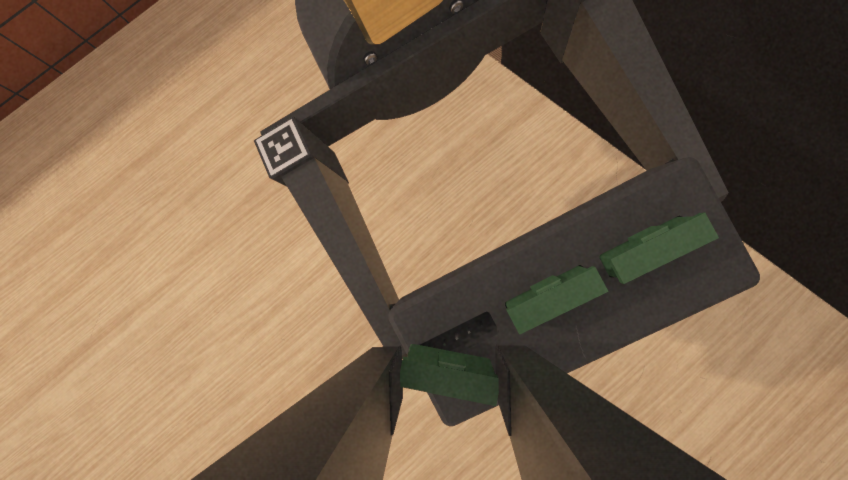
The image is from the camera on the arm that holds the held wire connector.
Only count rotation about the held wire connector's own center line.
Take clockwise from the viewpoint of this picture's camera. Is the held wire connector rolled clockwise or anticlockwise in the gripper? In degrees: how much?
Clockwise, 11°
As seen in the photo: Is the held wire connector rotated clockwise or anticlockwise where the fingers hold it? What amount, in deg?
Clockwise, 11°
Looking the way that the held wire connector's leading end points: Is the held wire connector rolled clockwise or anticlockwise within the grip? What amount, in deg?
Clockwise, 11°
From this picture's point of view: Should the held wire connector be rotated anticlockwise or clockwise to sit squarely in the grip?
Anticlockwise
